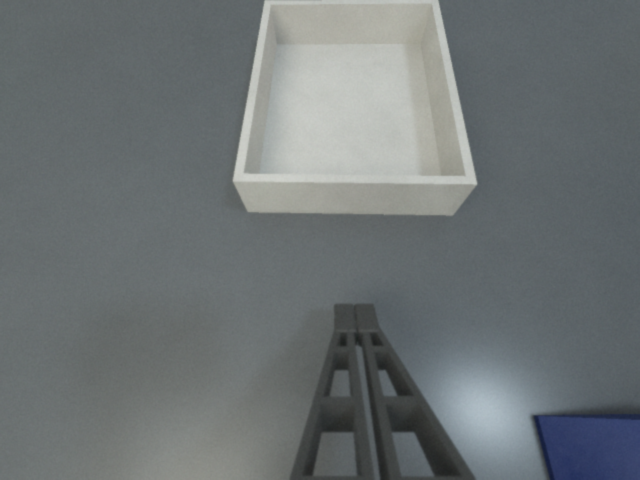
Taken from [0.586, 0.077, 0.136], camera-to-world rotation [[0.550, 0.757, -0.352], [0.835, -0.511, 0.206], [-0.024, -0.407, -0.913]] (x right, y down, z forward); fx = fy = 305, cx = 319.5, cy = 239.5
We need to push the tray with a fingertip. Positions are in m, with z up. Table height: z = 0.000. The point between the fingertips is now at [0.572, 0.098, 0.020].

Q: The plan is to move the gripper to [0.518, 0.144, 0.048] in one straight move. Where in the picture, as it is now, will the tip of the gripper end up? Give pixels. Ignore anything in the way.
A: [374, 112]

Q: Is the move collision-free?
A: Yes
